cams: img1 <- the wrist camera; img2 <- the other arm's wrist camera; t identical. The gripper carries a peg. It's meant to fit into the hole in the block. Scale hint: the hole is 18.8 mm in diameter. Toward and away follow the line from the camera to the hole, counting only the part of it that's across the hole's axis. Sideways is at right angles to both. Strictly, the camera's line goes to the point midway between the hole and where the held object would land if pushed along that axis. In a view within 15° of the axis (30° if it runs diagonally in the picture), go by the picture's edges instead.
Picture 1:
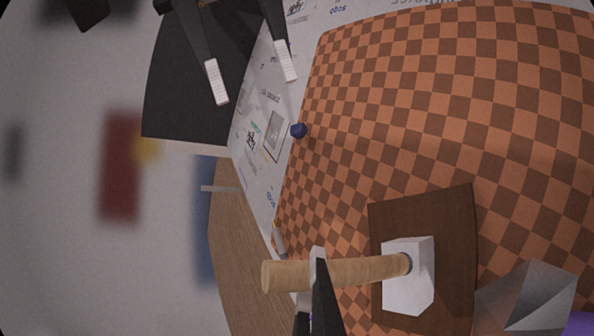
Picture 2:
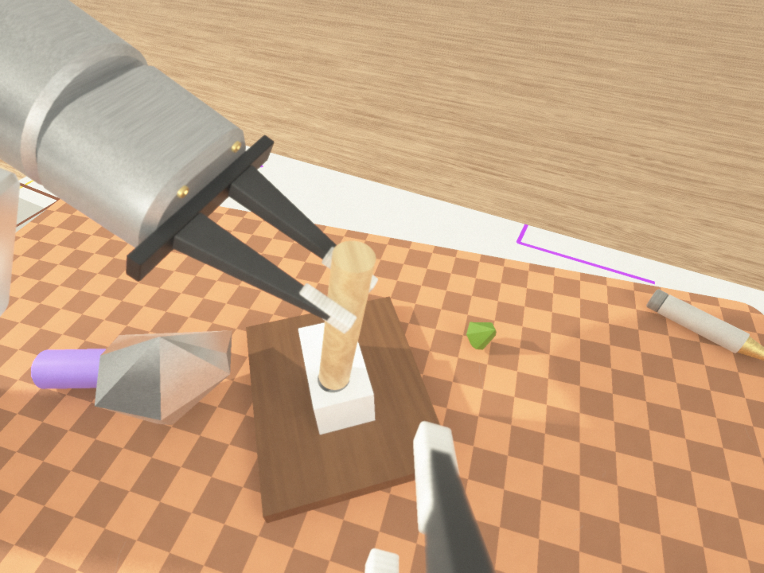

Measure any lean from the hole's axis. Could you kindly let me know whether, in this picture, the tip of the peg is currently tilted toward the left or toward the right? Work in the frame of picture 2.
The tip is tilted toward the left.
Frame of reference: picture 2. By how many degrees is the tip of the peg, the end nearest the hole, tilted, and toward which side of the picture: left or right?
9° to the left
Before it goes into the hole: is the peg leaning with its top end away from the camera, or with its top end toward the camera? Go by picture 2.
toward
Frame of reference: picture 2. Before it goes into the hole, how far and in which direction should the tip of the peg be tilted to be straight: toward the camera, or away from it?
6° toward the camera
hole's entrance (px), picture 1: (402, 264)
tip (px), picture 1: (399, 264)
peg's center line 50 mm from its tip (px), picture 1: (345, 272)
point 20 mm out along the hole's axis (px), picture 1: (387, 270)
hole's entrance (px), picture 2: (333, 378)
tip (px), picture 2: (334, 375)
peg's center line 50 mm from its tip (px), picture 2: (342, 325)
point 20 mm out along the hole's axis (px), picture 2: (330, 357)
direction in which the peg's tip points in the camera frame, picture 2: [-0.16, 0.63, 0.76]
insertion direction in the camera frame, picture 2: [0.01, 0.69, 0.72]
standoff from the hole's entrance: 2.7 mm
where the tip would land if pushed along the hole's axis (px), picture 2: (334, 378)
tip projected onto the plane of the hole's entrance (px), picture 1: (401, 263)
